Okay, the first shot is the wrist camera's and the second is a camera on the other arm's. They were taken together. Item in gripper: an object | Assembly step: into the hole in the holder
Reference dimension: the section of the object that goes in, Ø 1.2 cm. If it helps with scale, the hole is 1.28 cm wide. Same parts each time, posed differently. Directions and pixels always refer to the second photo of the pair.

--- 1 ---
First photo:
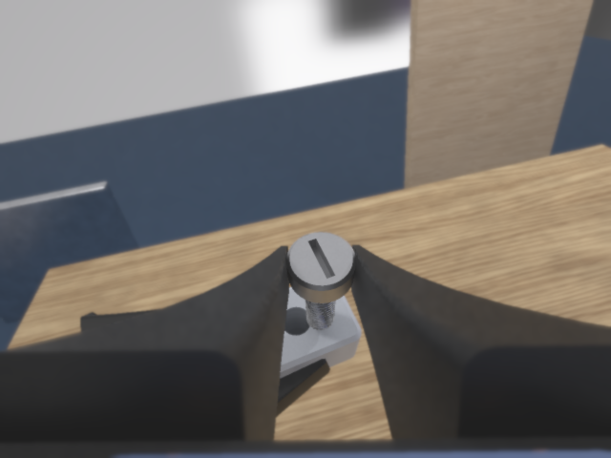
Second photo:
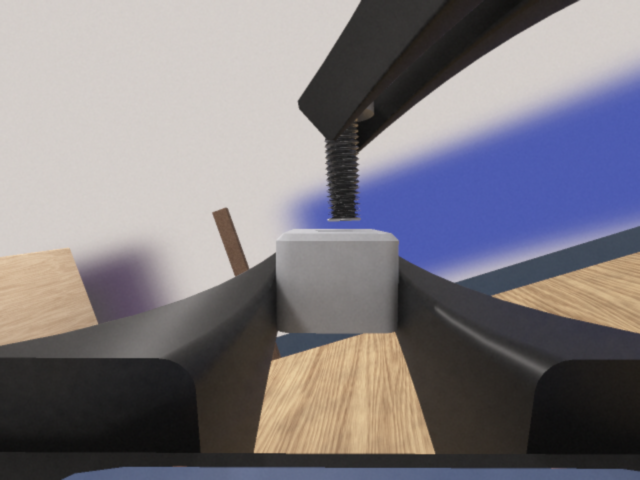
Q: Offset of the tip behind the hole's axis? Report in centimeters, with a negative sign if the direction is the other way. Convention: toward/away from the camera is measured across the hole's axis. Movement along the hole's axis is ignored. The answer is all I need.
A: 0.97

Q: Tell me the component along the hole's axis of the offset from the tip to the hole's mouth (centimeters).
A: 0.32 cm

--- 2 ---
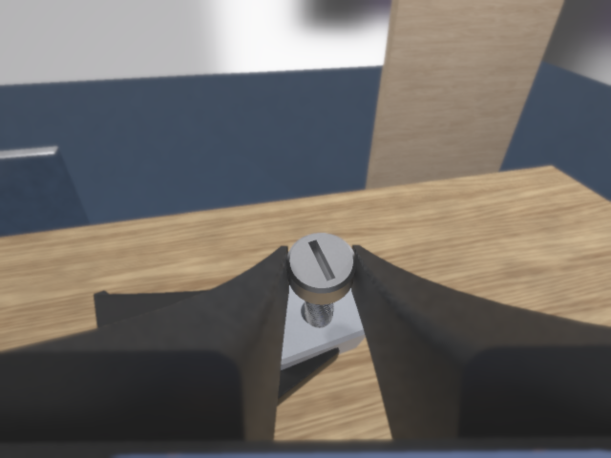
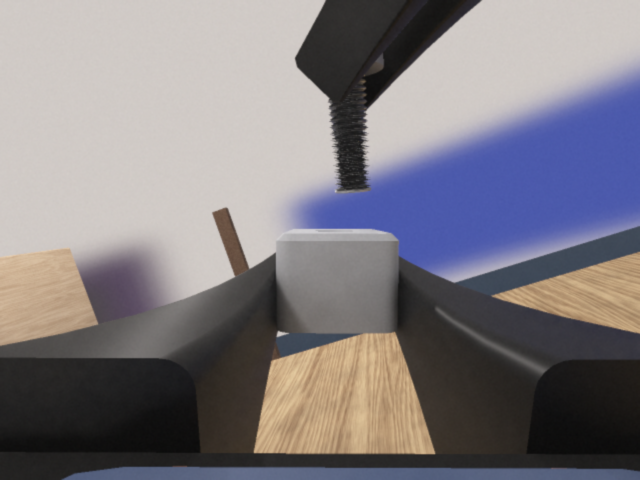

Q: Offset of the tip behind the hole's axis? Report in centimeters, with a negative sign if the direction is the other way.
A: -0.22

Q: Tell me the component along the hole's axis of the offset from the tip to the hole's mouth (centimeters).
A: 1.25 cm

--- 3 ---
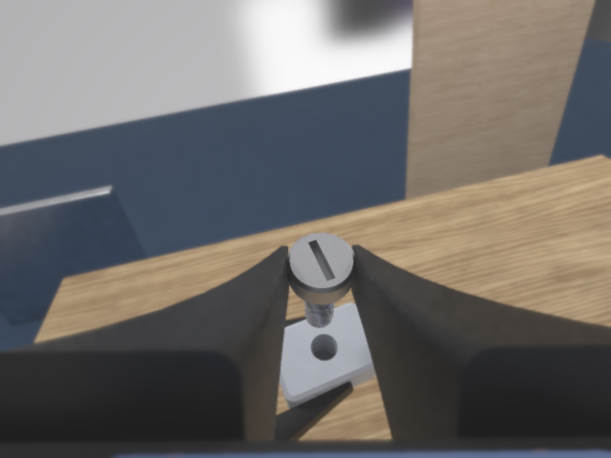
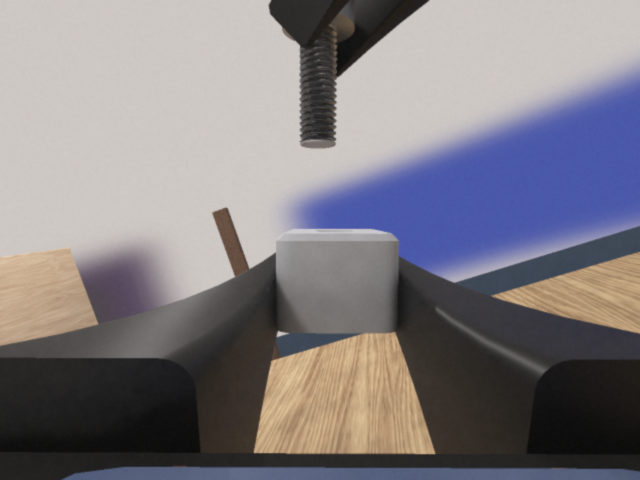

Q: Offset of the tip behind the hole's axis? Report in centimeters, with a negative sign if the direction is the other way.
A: -0.09

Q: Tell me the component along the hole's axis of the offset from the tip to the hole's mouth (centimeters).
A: 2.72 cm

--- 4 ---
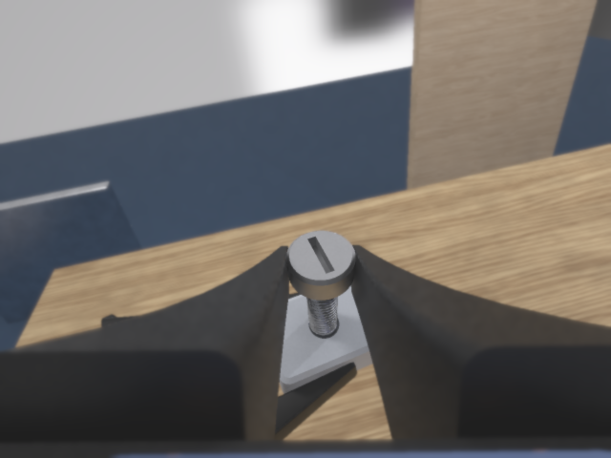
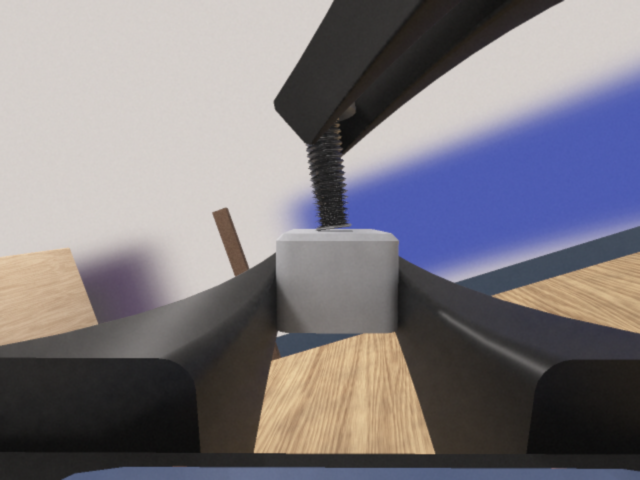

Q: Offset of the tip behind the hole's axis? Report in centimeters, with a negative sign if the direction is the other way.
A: -0.03

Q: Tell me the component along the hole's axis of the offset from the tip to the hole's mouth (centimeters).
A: 0.08 cm

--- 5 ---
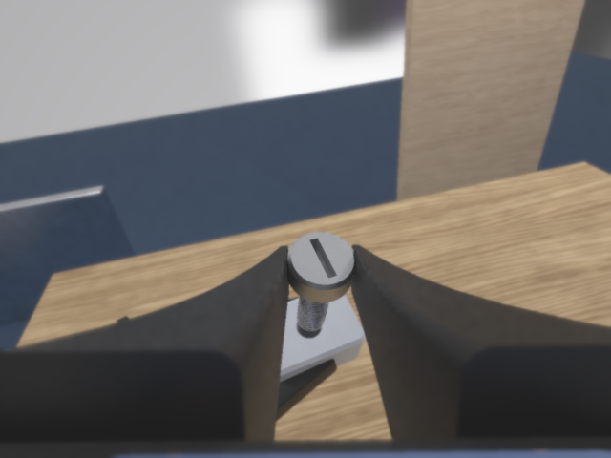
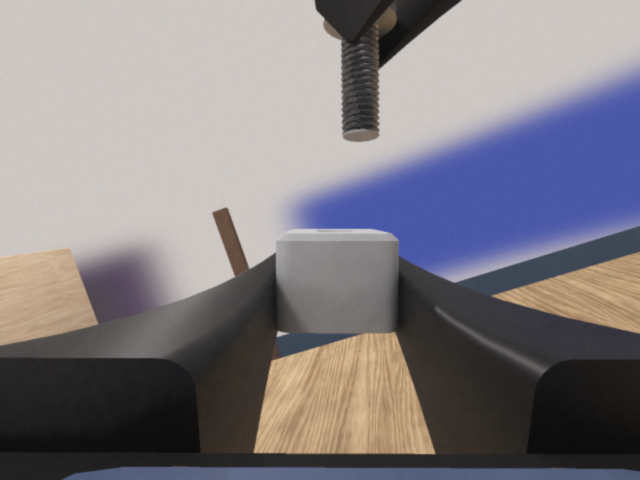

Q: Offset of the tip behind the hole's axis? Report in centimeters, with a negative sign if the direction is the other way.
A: -0.28

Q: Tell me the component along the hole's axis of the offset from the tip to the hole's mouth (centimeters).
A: 2.93 cm
